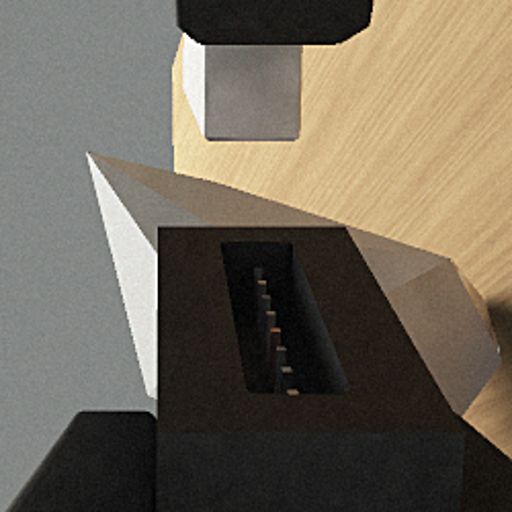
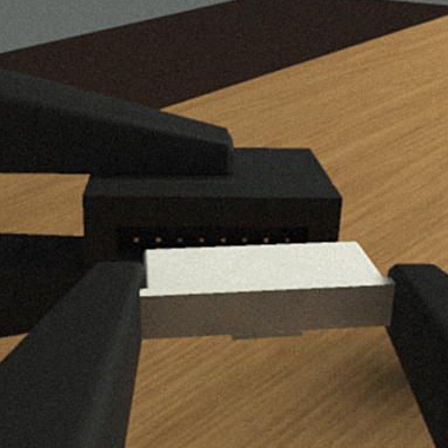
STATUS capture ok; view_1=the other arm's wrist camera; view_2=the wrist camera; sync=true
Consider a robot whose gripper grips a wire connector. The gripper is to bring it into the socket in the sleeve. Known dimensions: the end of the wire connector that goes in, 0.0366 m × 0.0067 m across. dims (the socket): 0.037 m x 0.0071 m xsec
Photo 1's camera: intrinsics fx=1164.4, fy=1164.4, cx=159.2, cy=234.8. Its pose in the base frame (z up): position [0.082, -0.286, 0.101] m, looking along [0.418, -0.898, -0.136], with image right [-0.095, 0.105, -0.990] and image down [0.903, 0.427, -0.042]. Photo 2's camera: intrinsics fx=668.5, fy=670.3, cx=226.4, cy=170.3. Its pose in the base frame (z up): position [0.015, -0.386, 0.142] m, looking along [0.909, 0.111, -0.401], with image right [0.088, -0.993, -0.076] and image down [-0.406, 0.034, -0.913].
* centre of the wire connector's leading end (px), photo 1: (231,111)
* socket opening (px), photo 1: (273,303)
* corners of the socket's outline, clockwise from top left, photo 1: (219,242), (292,242), (352,393), (247,393)
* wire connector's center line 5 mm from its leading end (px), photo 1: (232,51)
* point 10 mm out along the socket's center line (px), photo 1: (277,185)
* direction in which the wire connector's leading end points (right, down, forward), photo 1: [0.00, 0.98, 0.22]
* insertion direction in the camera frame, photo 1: [0.00, 0.96, 0.27]
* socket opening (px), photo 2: (213,243)
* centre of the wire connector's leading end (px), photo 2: (252,262)
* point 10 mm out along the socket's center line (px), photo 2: (216,267)
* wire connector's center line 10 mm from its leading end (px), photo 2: (262,291)
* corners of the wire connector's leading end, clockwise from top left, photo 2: (143,249), (357,240), (354,275), (144,285)
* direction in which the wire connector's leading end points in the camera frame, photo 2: [-0.13, -0.32, 0.94]
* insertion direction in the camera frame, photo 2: [-0.08, -0.32, 0.94]
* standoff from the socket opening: 15.0 mm
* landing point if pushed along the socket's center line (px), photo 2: (243,227)
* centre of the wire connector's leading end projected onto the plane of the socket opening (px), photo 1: (228,282)

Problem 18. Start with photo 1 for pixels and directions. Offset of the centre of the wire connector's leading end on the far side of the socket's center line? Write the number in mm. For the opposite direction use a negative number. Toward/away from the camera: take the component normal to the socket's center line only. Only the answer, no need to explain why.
5.5

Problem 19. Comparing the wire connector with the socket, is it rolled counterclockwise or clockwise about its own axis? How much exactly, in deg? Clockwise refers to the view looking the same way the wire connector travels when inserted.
1° counterclockwise

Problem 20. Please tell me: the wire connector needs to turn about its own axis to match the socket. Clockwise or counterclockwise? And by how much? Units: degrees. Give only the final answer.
1° clockwise

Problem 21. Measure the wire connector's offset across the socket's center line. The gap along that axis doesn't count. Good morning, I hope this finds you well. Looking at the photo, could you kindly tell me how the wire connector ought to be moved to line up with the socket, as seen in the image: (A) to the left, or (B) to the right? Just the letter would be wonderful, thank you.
B

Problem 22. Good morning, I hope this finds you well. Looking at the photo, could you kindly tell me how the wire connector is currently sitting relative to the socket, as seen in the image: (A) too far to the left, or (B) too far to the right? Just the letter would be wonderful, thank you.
A

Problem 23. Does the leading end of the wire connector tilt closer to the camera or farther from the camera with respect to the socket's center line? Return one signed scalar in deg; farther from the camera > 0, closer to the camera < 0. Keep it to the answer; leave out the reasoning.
-3

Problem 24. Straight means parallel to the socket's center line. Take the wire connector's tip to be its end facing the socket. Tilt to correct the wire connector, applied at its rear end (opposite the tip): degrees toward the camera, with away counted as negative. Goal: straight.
3°

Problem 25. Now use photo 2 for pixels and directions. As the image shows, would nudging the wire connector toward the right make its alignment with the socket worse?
Yes

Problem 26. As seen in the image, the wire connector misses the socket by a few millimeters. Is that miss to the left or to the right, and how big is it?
To the right, 6.3 mm
